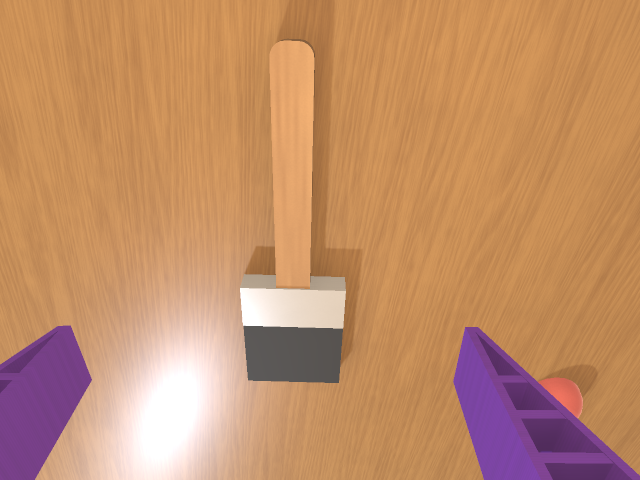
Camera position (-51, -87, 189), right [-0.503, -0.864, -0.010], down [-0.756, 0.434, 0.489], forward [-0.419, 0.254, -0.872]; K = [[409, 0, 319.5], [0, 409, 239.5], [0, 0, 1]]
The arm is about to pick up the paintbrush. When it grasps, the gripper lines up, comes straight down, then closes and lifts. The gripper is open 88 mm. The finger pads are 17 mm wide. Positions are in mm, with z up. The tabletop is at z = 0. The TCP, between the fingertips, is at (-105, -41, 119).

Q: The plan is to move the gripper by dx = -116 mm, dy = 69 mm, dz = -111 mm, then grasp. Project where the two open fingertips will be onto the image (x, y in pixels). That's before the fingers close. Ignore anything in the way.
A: (231, 381) and (370, 382)

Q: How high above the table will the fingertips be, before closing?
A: 8 mm

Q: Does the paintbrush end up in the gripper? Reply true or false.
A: true

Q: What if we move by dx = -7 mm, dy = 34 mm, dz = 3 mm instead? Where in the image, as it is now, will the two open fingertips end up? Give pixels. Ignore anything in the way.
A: (0, 429) and (345, 431)

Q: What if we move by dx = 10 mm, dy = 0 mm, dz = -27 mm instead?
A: (106, 260) and (418, 261)

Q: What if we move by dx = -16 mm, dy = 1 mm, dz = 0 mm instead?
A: (126, 395) and (478, 397)

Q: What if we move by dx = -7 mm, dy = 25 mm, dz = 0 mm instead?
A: (31, 407) and (374, 409)

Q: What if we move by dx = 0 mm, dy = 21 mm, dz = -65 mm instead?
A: (130, 250) and (358, 250)

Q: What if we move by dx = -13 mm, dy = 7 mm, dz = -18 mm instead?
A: (131, 345) and (435, 347)

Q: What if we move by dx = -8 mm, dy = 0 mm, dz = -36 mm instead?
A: (158, 286) and (435, 287)
